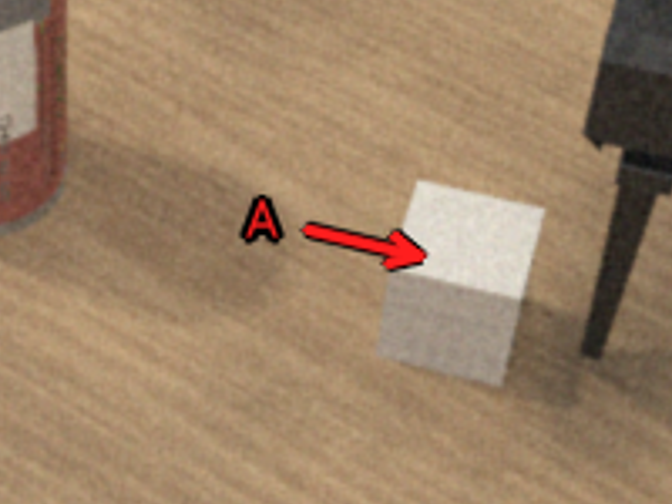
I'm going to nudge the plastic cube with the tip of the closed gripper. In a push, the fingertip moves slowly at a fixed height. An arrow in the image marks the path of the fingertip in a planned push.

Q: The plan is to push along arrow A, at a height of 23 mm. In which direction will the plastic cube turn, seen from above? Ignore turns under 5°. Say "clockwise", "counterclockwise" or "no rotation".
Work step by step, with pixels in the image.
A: The push goes from [308, 230] to [418, 256].
In the image, it goes mostly right.
The center of mass is at [459, 283]. Projected to the push's height, it's at [462, 266].
The push's line passes through the center of mass.
Pushing right, through the center of mass, slides it with almost no turn.
Answer: no rotation
